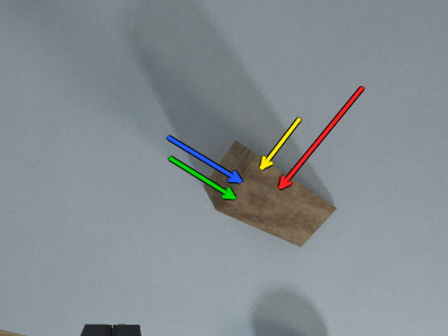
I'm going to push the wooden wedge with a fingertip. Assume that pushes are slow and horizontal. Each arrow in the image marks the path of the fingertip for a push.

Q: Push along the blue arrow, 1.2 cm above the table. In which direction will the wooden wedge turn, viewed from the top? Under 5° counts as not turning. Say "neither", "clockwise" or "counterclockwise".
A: neither
